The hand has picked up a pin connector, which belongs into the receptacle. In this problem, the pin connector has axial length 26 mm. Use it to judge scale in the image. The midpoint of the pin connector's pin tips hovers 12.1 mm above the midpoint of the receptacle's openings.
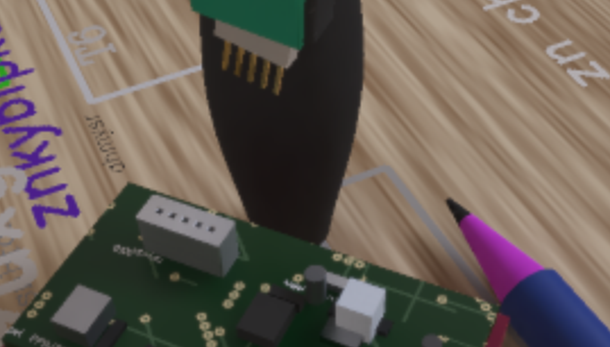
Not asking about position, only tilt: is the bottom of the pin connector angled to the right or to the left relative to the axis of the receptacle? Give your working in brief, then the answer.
Bottom at (250, 80)
10 mm back along its center line: (257, 34)
If it were straight, that would be at (246, 31)
The difference has a component of 10.4 px to the right
At about 6.11 px/mm, that's 10.4 / 6.11 = 1.7 mm
Its top leans asin(1.7 / 10) = 10° that way, so its bottom points to the left
So: Left
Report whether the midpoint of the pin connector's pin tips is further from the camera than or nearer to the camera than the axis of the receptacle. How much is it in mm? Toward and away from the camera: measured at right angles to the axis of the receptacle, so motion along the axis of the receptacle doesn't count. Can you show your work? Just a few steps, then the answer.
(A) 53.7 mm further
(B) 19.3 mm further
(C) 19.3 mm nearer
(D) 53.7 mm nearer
Bottom at (250, 80), receptacle at (185, 219)
Gap along the axis ≈ 12.1 mm
Pushed straight in, it lands at (255, 133)
Its miss has a component of 76.7 px further from the camera
Scale that way ≈ 3.98 px/mm
Offset = 76.7 / 3.98 = 19.3 mm
So: B
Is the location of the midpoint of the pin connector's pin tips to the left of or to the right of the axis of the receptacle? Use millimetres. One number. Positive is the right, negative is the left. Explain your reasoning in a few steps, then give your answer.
Bottom at (250, 80), receptacle at (185, 219)
Gap along the axis ≈ 12.1 mm
Pushed straight in, it lands at (255, 133)
Its miss has a component of 80.6 px to the right
Scale that way ≈ 5.66 px/mm
Offset = 80.6 / 5.66 = 14.2 mm
So: 14.2
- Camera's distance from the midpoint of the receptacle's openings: 14.7 cm
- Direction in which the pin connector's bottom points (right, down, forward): [-0.14, 0.55, 0.82]
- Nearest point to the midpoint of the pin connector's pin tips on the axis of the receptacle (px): (175, 167)
